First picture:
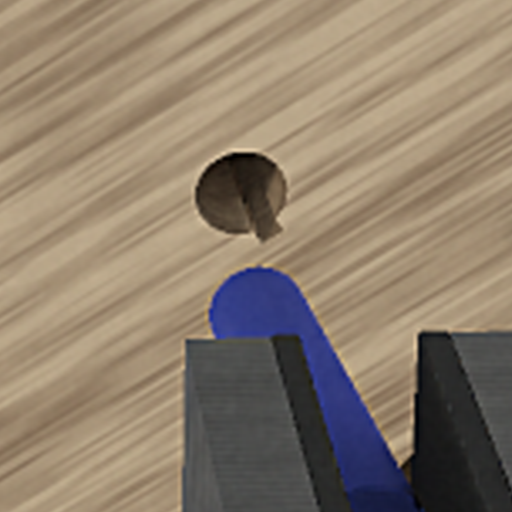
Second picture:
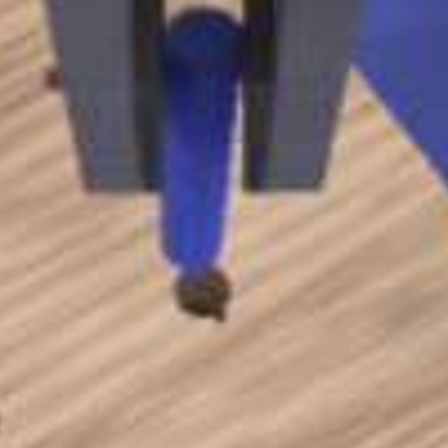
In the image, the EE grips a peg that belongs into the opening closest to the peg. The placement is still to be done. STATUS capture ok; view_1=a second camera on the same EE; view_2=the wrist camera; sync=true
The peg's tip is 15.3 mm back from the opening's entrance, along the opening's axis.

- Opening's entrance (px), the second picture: (202, 289)
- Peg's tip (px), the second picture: (190, 243)
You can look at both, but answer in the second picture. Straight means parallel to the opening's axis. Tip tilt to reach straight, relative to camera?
10° away from the camera.
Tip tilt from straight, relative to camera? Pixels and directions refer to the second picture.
10° toward the camera.
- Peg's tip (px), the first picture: (257, 312)
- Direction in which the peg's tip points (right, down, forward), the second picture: [0.00, 0.47, 0.88]
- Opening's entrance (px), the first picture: (241, 193)
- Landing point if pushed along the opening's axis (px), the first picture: (218, 199)
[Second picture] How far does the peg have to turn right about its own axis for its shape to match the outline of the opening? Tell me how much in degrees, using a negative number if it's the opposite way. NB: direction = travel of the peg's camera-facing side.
33
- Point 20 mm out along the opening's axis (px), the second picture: (208, 221)
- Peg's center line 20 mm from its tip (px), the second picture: (198, 126)
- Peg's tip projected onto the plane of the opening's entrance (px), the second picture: (188, 293)
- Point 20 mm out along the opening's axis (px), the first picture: (294, 344)
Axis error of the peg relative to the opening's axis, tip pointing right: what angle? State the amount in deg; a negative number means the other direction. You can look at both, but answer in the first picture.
-4
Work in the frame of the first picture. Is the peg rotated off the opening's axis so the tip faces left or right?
Left
